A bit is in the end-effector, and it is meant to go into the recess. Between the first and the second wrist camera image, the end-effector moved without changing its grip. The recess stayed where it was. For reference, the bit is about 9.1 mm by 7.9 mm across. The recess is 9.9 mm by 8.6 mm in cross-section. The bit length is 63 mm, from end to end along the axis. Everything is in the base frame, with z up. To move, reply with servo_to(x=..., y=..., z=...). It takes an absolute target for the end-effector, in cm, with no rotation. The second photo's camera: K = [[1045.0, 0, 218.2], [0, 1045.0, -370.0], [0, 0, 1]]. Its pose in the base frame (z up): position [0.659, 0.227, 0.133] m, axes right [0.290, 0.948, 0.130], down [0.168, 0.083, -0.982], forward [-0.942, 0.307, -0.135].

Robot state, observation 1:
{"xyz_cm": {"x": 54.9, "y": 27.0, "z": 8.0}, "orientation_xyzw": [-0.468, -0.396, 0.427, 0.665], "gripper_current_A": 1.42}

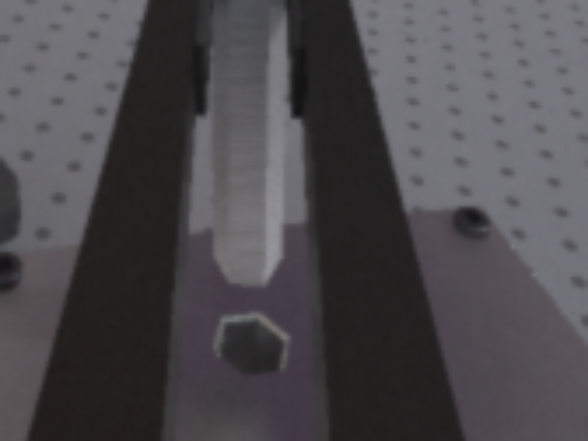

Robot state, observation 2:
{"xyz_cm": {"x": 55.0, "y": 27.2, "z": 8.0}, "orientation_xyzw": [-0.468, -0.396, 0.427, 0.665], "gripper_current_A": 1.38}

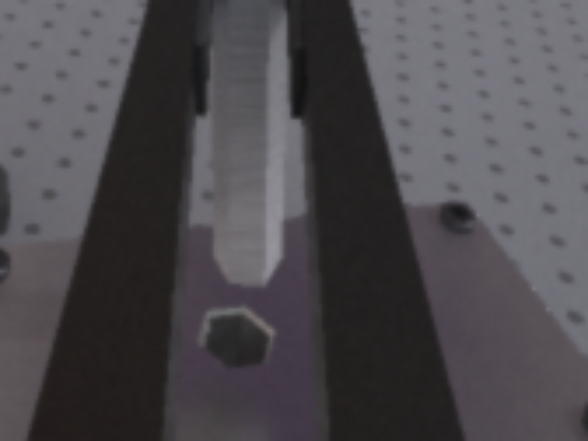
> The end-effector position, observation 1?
{"x": 54.9, "y": 27.0, "z": 8.0}
